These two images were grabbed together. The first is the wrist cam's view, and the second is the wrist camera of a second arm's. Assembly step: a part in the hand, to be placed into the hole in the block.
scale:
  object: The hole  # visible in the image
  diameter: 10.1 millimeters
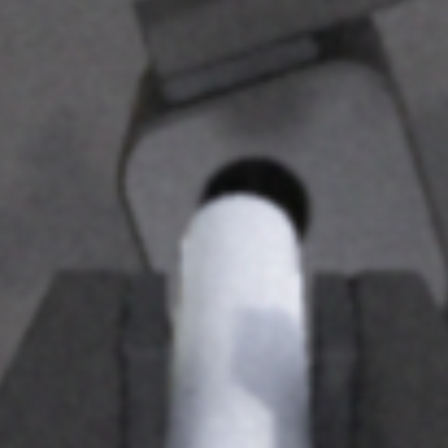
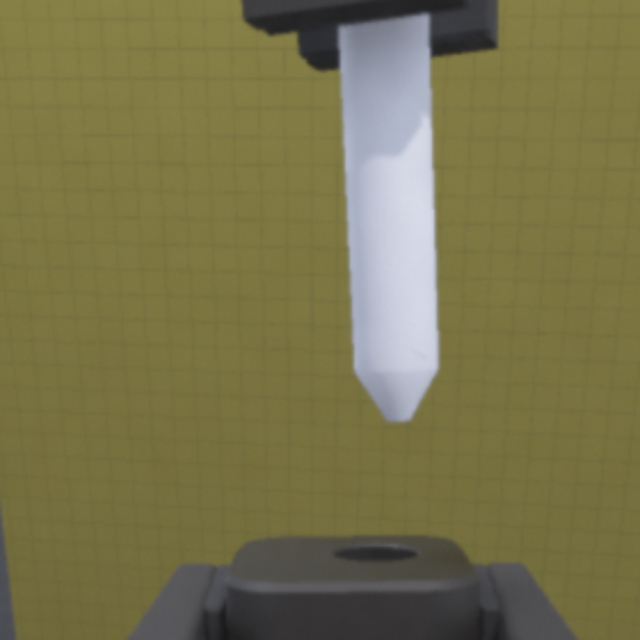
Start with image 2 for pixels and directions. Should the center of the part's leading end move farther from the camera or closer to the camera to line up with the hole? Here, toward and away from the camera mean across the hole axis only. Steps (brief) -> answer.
Image 2: tip at [398, 420], hole at [375, 552]
Image 1: tip at [239, 230], hole at [254, 211]
Let g be the gap along the axis, d the offset away from image 2's camera, and s the offset to the right in image 2
s ≈ 2.7 mm
In image 2 it looks 15.3 mm out along the axis: 0.98 g + 0.2 d = 15.3
In image 1 it looks -1.3 mm across the axis (right is positive): -0.97 d - 0.25 s = -1.3
Solving: g = 15.5 mm, d = 0.6 mm
Final answer: Closer
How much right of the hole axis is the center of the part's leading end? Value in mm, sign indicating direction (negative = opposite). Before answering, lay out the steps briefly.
Tip at [398, 420], hole at [375, 552]
Gap along the axis ≈ 15.5 mm
Pushed straight in, it lands at [397, 551]
Its miss has a component of 22.4 px right
Scale that way ≈ 8.42 px/mm
Offset = 22.4 / 8.42 = 2.7 mm
Final answer: +2.7
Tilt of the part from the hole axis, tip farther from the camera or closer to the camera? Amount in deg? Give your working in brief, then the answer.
If it were straight, the part would be seen about 85° from end-on
It's seen about 86° from end-on
Its back end leans 86 - 85 = 1° farther from the camera, so its tip points closer to the camera
Final answer: 1 deg closer
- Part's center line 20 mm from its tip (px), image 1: [239, 310]
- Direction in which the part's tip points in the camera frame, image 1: [0.01, -0.35, 0.94]
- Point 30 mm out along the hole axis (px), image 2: [375, 290]
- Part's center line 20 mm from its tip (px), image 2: [391, 239]
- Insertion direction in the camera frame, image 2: [0.01, 0.97, 0.25]
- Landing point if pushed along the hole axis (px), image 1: [240, 186]
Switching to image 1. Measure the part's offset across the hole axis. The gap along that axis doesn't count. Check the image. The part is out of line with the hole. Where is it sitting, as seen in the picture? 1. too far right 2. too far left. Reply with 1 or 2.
2
